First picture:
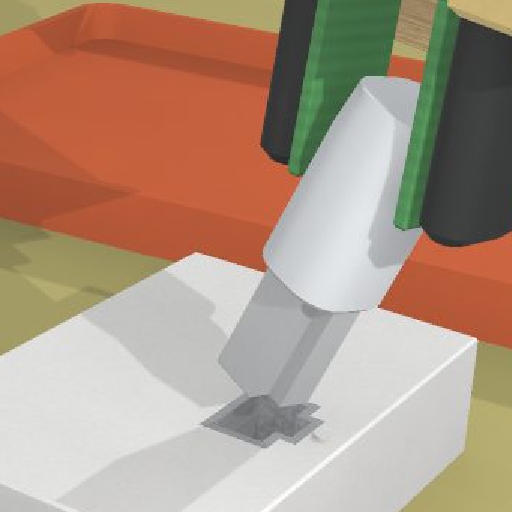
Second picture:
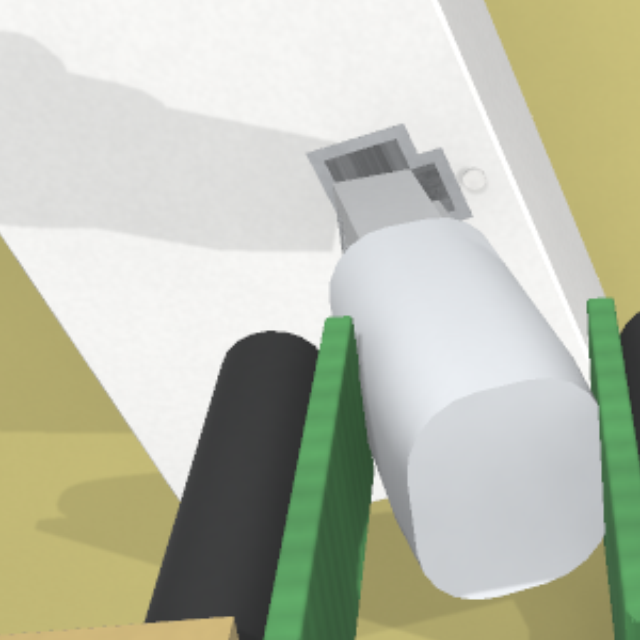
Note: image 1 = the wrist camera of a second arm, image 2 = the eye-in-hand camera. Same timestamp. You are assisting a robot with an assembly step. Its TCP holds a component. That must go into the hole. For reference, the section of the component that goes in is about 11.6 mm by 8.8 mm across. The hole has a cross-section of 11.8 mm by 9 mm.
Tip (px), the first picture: (264, 375)
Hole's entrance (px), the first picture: (261, 415)
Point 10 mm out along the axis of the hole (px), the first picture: (268, 340)
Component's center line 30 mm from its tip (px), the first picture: (377, 178)
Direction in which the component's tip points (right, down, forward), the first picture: [-0.40, 0.84, 0.37]
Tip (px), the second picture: (379, 238)
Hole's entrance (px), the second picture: (386, 203)
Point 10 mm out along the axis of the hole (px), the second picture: (371, 268)
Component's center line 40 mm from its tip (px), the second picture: (511, 488)
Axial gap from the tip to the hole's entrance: 5.4 mm
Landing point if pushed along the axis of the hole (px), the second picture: (386, 204)
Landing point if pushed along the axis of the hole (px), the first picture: (261, 415)
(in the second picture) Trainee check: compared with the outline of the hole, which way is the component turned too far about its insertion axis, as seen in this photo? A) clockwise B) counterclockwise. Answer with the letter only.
A
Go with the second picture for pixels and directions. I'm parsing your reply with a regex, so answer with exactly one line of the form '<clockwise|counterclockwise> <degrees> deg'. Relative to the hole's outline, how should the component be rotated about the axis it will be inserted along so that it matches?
counterclockwise 17 deg
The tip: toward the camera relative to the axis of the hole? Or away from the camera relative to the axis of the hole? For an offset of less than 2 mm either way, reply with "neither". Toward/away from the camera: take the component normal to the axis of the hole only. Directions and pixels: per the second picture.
neither
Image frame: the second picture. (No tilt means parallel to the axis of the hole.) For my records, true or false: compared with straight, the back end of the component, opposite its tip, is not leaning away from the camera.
True
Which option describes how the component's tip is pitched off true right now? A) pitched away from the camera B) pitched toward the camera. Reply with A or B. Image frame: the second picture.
A
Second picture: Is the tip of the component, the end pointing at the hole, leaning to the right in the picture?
No
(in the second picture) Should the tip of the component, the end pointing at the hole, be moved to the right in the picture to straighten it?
Yes
